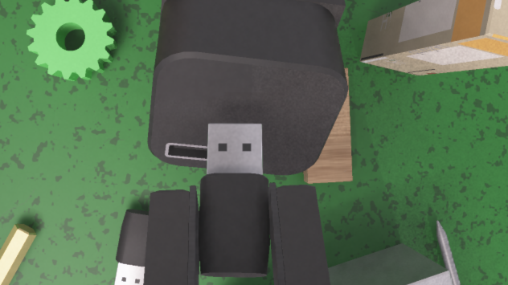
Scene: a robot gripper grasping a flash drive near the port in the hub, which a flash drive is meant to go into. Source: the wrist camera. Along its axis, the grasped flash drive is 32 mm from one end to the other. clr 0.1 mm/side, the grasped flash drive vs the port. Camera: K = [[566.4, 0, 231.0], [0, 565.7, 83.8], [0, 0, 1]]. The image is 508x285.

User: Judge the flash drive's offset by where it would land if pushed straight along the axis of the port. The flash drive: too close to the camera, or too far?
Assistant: Too close

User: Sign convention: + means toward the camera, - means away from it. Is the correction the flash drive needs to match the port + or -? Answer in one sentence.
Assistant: The correction is -.

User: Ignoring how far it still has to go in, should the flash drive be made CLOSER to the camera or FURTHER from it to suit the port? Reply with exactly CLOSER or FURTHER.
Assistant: FURTHER

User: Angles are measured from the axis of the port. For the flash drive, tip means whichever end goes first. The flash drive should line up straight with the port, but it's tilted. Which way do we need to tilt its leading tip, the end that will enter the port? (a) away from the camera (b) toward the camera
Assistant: a

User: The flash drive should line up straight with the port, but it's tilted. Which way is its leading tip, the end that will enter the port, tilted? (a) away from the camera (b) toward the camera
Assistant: b

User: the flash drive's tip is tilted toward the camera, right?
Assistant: yes

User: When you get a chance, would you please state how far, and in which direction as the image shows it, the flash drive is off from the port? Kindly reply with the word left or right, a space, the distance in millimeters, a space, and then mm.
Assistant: right 10.5 mm

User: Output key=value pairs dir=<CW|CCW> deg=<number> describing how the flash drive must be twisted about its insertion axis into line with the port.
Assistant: dir=CW deg=10

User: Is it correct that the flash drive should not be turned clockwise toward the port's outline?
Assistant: No

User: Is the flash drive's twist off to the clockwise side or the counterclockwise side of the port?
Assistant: counterclockwise
